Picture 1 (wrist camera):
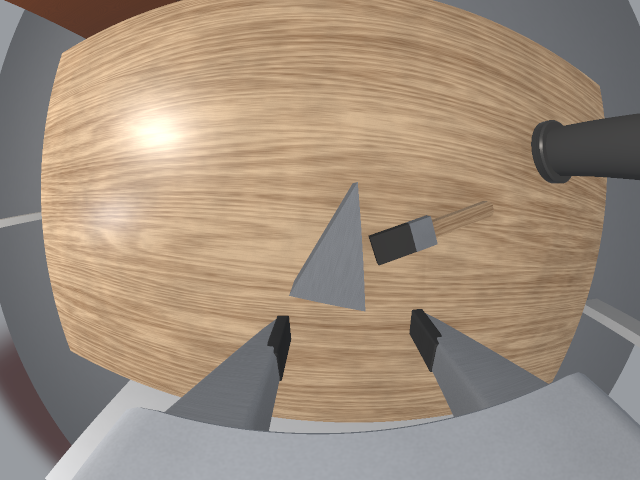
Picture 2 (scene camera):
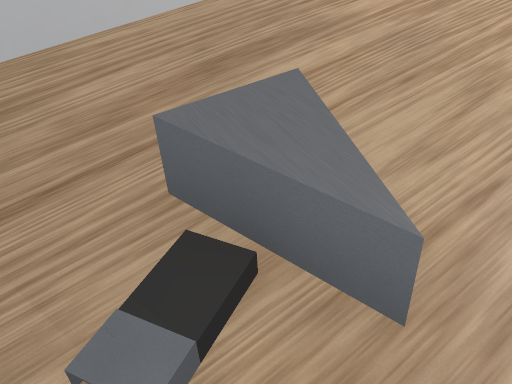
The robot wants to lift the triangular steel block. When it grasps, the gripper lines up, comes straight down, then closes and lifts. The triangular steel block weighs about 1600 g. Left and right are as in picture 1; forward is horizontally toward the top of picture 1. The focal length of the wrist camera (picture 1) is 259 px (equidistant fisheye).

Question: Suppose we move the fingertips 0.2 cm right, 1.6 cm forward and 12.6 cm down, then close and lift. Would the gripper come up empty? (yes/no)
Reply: yes

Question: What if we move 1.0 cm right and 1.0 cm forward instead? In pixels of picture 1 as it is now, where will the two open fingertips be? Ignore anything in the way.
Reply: (310, 309) and (431, 302)

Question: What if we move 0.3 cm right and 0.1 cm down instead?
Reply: (297, 326) and (415, 320)
